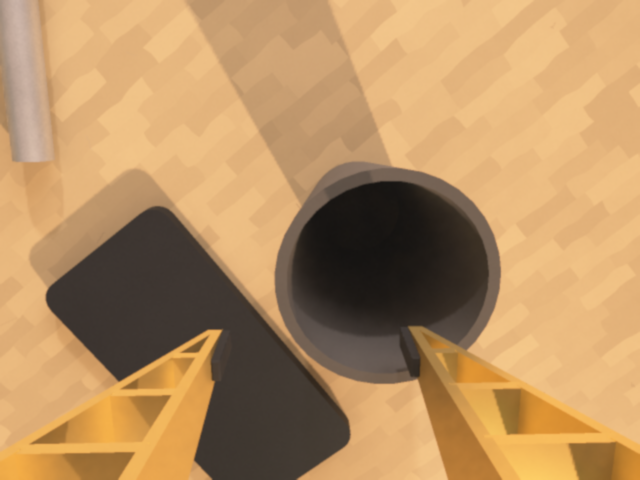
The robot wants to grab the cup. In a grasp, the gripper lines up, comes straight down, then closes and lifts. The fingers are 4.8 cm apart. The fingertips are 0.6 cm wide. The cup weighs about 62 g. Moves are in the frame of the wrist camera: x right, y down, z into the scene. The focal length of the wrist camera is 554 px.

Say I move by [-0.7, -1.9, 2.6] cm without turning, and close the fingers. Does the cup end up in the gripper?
Yes.

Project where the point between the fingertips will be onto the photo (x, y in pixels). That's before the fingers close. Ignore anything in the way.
[295, 268]

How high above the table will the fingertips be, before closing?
8.4 cm
